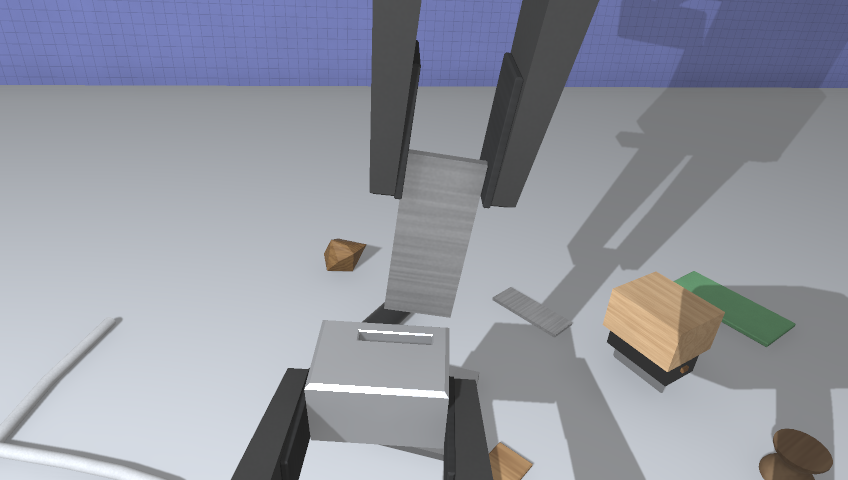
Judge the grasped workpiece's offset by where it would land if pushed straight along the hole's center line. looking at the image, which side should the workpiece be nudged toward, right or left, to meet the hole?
left
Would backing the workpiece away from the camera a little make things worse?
Yes
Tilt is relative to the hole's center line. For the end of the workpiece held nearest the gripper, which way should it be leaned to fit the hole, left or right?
left
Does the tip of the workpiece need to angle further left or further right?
Further right
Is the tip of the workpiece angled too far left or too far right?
Too far left
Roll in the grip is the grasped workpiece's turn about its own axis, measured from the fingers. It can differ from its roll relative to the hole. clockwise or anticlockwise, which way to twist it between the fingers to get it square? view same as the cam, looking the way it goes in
anticlockwise
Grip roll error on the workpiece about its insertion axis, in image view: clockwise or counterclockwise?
clockwise
